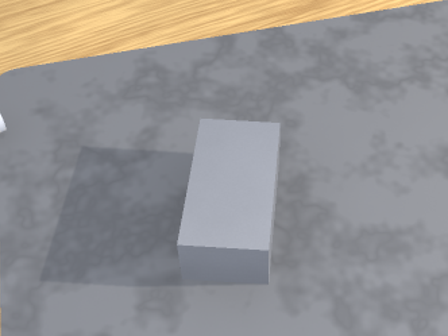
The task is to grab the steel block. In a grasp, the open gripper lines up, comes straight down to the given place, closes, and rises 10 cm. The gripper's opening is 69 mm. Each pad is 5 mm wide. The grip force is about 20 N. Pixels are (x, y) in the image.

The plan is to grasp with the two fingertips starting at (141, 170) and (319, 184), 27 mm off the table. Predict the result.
The fingers miss it, and close on air.
